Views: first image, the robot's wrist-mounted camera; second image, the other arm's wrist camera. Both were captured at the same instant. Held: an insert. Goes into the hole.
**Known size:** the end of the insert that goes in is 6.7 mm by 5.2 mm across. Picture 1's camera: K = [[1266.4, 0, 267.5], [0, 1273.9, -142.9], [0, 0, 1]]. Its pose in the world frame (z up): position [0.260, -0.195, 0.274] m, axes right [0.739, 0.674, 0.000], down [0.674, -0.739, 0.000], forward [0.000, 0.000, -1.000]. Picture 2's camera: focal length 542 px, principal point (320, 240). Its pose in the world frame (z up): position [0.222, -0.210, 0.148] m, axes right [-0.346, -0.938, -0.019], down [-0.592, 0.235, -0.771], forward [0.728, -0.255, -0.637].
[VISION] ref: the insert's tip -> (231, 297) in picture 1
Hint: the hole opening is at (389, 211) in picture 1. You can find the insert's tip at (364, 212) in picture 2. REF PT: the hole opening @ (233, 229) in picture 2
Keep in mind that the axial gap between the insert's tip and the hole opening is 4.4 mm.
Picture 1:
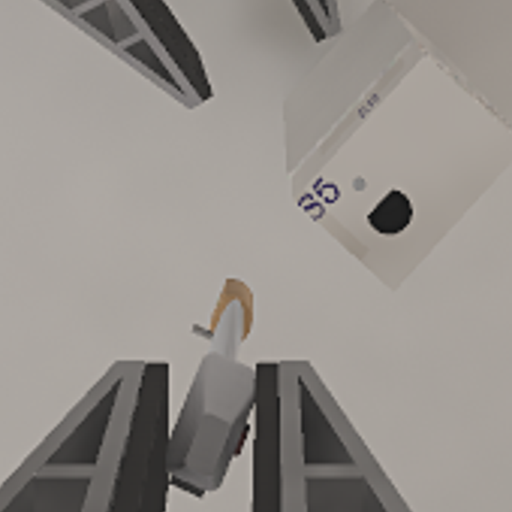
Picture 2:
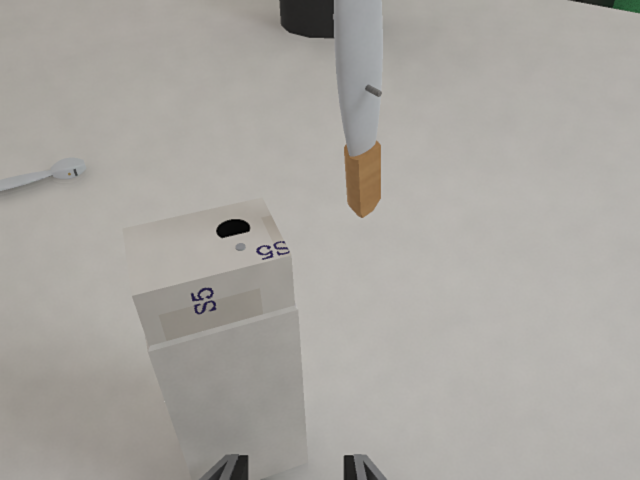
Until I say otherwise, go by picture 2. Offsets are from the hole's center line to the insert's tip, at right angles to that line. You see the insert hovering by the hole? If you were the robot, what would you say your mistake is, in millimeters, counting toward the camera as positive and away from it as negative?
+3 mm

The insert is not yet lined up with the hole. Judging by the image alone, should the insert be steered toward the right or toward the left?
Toward the left

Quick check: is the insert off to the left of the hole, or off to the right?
It's off to the right.

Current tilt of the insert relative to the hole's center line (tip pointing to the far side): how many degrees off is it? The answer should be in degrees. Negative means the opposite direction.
7

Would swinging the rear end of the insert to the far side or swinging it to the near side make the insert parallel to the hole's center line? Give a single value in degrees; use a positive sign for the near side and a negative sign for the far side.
-7

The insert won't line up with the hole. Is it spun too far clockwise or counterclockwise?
It's spun 19° too far counterclockwise.

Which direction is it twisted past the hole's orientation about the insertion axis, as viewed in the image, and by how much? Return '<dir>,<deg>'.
counterclockwise,19

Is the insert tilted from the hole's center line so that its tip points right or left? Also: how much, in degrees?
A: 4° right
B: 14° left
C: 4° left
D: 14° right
A

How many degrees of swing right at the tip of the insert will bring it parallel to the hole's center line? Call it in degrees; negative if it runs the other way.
-4
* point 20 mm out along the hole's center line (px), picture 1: (403, 252)
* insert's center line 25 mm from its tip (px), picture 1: (225, 335)
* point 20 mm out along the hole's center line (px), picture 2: (220, 143)
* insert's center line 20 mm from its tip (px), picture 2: (361, 128)
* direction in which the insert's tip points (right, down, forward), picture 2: [0.08, 0.68, 0.73]
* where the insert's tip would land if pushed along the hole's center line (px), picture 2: (363, 229)
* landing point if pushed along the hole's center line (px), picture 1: (232, 287)
